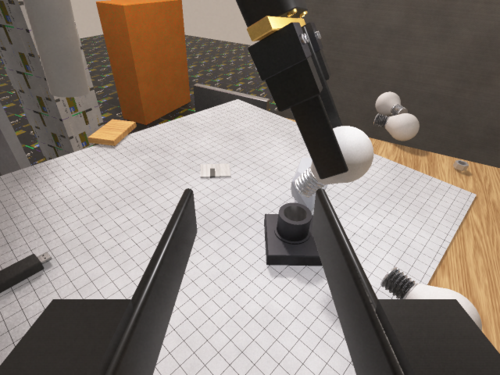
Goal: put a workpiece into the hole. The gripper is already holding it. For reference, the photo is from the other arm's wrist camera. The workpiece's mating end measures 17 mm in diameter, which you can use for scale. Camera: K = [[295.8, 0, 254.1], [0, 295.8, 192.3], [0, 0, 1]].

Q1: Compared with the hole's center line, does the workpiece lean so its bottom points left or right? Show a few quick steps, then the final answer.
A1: Bottom at (302, 188)
50 mm back along its center line: (357, 143)
If it were straight, that would be at (314, 123)
The difference has a component of 46.4 px right
At about 1.66 px/mm, that's 46.4 / 1.66 = 28.0 mm
Its rear end leans asin(28.0 / 50) = 34° that way, so its bottom points left
Answer: left
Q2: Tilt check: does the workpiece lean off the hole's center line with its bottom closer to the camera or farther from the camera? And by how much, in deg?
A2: 1° farther
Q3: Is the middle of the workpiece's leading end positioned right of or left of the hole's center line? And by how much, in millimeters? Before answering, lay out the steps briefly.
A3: Bottom at (302, 188), hole at (295, 213)
Gap along the axis ≈ 24.8 mm
Pushed straight in, it lands at (298, 214)
Its miss has a component of 2.9 px right
Scale that way ≈ 1.31 px/mm
Offset = 2.9 / 1.31 = 2.2 mm
Answer: 2.2 mm right
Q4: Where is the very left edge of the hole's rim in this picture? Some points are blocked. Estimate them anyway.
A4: (283, 211)
